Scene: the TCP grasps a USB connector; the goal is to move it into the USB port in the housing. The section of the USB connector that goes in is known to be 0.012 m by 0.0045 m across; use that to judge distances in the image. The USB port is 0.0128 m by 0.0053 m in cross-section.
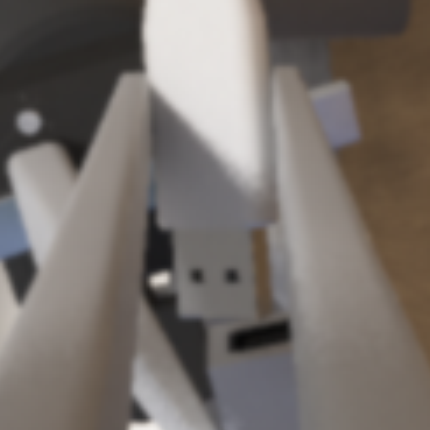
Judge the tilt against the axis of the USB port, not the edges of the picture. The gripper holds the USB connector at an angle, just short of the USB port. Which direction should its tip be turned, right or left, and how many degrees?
Right, 10 degrees
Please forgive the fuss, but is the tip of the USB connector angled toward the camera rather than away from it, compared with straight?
Yes
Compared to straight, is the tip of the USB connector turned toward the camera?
Yes
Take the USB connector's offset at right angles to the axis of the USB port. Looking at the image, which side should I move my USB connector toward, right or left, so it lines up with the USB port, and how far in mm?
Right, 6.4 mm
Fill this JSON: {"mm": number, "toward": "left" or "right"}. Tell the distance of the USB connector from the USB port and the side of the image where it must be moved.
{"mm": 6.4, "toward": "right"}
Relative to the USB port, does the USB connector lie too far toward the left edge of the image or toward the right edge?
It lies too far toward the left edge.
